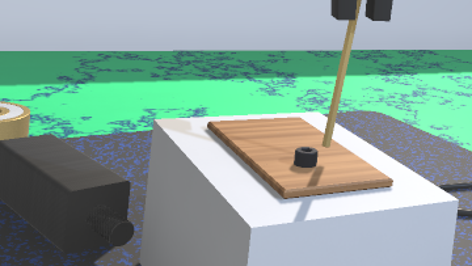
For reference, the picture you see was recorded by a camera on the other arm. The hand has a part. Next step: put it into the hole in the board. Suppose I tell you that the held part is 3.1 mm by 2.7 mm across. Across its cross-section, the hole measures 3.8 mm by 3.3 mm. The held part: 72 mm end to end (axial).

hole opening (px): (306, 149)
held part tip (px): (325, 146)
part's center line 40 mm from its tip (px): (350, 30)
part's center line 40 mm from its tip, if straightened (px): (339, 29)
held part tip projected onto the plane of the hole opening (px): (325, 147)

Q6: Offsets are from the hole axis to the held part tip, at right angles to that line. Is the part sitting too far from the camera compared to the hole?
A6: Yes

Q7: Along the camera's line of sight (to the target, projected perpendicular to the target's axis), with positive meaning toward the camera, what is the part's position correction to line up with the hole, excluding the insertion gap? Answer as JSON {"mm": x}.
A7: {"mm": 4.5}

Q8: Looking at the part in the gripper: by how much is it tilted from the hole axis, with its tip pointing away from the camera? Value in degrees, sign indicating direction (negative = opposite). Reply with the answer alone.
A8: -3

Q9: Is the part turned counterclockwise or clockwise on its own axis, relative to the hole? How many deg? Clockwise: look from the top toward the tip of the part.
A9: Unclear from this view: somewhere between 10° clockwise and 55° counterclockwise. A closer look or another angle would help.

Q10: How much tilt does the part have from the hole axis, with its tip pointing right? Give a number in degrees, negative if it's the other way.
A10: -6

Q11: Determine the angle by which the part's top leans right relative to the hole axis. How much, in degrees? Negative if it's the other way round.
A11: 6
